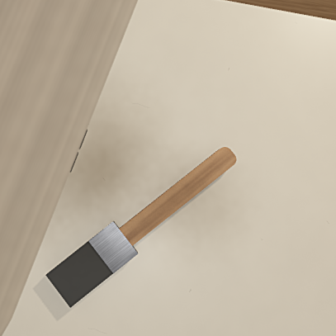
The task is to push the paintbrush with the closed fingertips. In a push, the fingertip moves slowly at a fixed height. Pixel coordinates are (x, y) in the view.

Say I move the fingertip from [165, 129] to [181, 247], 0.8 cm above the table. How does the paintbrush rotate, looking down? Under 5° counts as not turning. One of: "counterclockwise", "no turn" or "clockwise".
clockwise
